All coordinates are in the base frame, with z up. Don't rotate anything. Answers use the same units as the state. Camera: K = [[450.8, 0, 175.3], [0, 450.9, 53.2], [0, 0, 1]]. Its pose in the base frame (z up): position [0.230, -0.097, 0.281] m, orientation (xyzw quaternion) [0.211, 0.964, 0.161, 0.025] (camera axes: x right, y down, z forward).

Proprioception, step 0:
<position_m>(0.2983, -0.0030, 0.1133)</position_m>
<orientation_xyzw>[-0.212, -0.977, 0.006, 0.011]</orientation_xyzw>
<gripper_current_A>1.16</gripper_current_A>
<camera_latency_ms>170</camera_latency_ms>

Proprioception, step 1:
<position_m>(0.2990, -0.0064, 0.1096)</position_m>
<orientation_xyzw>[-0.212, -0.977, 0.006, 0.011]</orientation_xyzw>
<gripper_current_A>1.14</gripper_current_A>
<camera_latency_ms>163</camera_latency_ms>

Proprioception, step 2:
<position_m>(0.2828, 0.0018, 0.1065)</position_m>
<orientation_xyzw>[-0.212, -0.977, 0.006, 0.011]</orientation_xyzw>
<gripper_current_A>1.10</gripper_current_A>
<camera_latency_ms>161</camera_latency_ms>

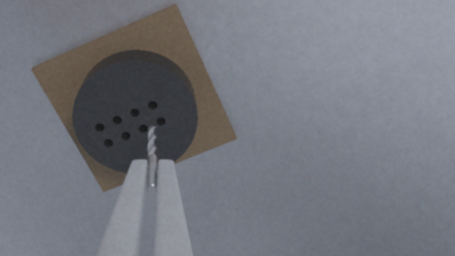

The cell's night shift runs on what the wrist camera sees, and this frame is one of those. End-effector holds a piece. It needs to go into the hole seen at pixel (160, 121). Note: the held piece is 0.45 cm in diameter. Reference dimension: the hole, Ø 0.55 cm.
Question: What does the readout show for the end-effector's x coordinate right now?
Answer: 0.2828 m
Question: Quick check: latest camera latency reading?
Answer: 161 ms
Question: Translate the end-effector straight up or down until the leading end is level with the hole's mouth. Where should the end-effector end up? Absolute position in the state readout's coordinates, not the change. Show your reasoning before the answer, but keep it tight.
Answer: Now at (0.2828, 0.0018, 0.1065)
Move by (0.0000, 0.0000, -0.0220)
x: 0.2828 + 0.0000 = 0.2828
y: 0.0018 + 0.0000 = 0.0018
z: 0.1065 - 0.0220 = 0.0845
=> (0.2828, 0.0018, 0.0845)
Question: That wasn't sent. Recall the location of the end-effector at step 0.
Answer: (0.2983, -0.0030, 0.1133)
